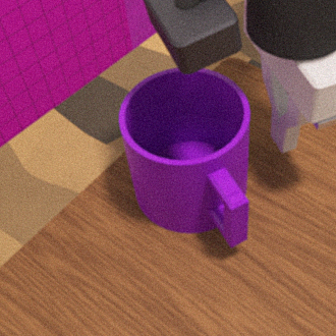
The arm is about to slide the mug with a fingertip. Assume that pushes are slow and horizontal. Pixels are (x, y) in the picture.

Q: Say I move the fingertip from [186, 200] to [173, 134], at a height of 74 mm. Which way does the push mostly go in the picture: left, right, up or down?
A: up

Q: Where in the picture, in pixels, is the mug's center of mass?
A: [192, 163]

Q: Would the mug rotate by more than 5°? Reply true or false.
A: true
